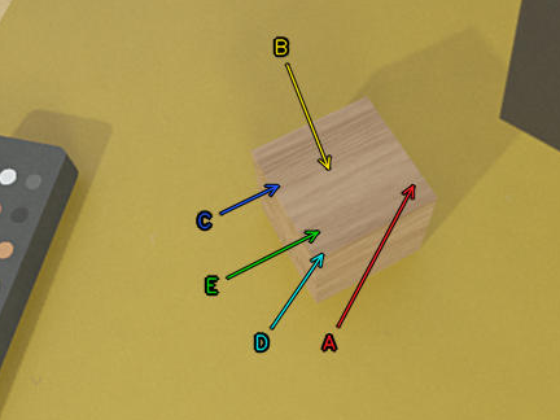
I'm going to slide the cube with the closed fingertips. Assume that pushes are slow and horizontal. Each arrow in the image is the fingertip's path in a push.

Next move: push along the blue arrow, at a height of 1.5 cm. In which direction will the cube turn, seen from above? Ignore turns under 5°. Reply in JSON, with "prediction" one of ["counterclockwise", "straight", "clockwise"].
{"prediction": "clockwise"}
